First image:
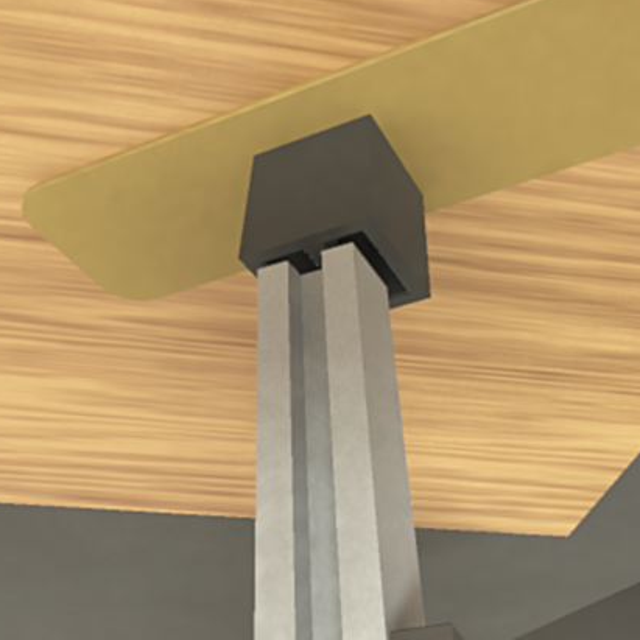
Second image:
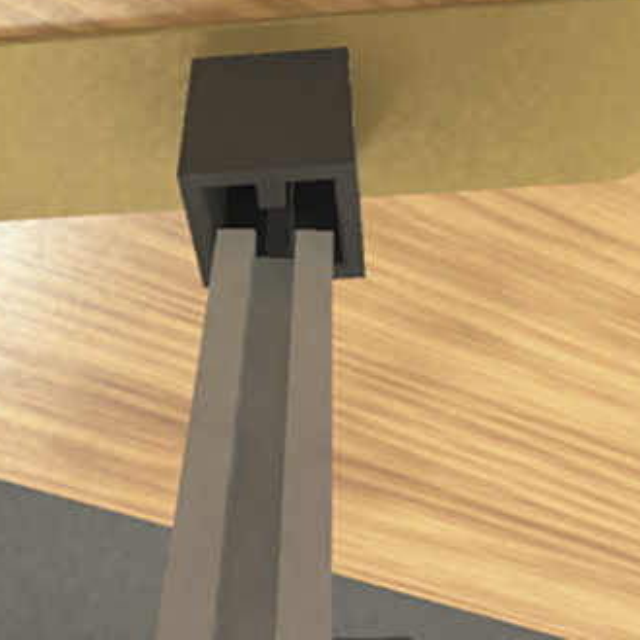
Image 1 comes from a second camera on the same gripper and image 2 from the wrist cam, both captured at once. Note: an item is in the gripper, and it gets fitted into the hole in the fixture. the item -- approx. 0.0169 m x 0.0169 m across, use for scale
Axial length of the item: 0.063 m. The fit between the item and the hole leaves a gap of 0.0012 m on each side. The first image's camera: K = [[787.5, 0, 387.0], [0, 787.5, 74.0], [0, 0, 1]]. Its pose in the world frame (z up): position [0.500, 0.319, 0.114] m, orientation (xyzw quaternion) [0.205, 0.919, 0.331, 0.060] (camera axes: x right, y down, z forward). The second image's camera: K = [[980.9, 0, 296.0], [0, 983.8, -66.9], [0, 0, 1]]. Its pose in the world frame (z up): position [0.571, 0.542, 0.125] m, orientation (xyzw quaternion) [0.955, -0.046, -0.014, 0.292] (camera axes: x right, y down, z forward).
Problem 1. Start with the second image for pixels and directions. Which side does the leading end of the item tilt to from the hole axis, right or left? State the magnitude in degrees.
Right, 2°
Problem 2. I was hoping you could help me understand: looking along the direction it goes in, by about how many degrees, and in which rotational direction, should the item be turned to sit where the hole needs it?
5° counterclockwise
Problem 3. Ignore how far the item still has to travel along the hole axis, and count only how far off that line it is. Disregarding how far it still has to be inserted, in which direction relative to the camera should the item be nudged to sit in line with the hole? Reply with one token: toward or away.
toward
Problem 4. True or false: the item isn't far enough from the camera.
False
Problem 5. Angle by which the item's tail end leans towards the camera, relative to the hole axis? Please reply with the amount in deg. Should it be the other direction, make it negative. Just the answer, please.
8
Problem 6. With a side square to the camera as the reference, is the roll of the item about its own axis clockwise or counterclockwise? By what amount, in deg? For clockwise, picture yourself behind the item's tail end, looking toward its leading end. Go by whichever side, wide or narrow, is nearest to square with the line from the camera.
Counterclockwise, 4°
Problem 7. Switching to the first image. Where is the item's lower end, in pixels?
(324, 278)
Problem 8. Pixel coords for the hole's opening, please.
(337, 278)
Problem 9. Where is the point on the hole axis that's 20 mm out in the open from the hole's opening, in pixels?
(334, 382)
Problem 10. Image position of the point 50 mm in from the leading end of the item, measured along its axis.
(343, 628)
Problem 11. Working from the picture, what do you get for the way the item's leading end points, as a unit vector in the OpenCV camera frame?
[-0.10, -0.72, 0.68]
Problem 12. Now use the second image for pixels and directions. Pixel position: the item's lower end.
(276, 273)
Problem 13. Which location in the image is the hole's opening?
(275, 228)
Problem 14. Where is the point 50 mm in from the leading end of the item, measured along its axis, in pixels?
(250, 631)
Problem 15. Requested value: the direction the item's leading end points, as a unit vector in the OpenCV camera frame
[0.04, -0.43, 0.90]
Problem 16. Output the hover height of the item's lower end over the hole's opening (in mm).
3.8 mm
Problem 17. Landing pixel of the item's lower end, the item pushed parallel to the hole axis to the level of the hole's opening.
(276, 252)
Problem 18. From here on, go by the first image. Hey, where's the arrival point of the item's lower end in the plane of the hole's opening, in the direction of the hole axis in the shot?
(325, 260)
